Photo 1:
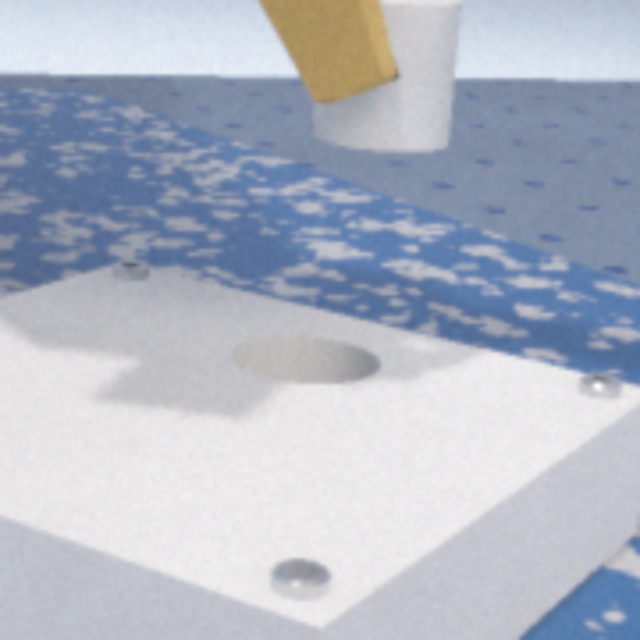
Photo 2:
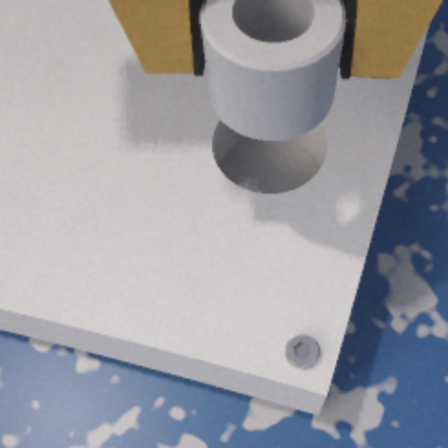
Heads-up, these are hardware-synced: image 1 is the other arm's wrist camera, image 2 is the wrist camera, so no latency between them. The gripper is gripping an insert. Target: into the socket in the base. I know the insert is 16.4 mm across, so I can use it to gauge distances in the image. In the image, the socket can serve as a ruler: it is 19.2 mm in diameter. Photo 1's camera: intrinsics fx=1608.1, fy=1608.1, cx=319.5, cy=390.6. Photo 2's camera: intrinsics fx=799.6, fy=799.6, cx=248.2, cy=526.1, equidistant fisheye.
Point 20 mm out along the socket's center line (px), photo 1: [316, 204]
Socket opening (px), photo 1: [305, 359]
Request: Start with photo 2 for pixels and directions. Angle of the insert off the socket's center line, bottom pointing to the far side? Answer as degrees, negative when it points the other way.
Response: 0
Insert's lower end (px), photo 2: [271, 88]
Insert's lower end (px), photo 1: [380, 138]
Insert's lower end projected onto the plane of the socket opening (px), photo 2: [270, 180]
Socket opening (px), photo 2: [269, 143]
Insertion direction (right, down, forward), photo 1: [-0.07, 0.94, 0.33]
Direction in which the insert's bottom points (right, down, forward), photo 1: [-0.07, 0.94, 0.33]
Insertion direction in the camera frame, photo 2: [0.02, 0.02, 1.00]
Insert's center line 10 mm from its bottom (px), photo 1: [387, 53]
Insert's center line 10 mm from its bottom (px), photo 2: [272, 46]
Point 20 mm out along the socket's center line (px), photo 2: [270, 80]
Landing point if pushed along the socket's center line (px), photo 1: [360, 367]
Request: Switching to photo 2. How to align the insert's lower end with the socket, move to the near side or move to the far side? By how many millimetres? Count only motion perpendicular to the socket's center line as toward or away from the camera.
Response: 7.2 mm to the far side
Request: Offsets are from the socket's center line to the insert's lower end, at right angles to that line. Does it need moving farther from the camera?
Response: Yes.
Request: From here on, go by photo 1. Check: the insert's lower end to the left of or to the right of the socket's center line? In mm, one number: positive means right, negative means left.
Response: 7.0
